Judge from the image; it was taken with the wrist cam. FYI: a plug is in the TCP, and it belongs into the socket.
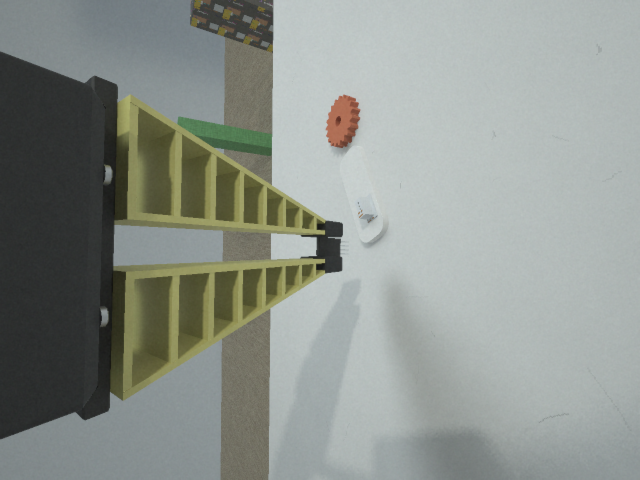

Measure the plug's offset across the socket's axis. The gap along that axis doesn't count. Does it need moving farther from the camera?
Yes.
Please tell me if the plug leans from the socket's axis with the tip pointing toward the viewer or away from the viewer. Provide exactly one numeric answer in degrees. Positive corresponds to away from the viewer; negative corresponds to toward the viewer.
+2
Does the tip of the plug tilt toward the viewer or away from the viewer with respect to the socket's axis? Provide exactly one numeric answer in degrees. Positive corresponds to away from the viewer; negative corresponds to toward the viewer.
+2
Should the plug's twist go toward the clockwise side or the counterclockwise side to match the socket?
counterclockwise
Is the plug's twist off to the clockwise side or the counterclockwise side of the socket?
clockwise
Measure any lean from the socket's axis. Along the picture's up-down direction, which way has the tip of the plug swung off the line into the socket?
Downward
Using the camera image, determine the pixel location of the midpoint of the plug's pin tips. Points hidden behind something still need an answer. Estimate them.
(348, 248)
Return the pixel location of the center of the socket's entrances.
(359, 207)
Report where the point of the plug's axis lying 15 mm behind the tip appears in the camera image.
(329, 247)
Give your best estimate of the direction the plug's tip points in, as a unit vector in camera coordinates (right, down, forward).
[0.85, 0.06, 0.52]
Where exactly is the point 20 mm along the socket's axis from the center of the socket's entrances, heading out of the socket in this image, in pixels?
(336, 206)
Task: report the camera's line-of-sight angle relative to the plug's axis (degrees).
53
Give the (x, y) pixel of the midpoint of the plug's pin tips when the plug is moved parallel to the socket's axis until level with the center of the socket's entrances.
(373, 247)
